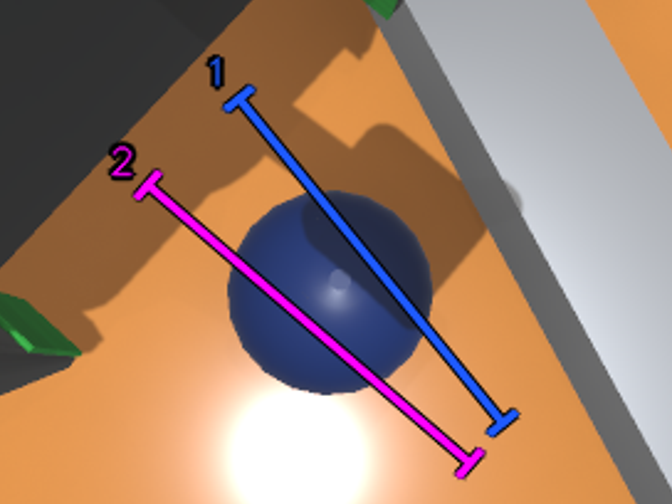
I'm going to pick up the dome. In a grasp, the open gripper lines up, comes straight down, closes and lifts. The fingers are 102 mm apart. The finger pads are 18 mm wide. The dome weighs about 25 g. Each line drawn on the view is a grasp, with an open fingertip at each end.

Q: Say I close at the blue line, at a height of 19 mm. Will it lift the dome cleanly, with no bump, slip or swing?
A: No
